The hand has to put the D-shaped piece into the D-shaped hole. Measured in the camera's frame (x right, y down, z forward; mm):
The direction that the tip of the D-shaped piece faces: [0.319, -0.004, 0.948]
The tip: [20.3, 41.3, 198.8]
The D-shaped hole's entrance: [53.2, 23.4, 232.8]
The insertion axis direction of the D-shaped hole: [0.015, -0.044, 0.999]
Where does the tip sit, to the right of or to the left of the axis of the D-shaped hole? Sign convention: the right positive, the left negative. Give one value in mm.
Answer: -32
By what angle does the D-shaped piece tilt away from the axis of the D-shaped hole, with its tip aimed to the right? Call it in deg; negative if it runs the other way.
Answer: 17.7
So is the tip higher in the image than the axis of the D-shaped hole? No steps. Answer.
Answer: no
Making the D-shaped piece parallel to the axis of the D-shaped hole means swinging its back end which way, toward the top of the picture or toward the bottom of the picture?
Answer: down
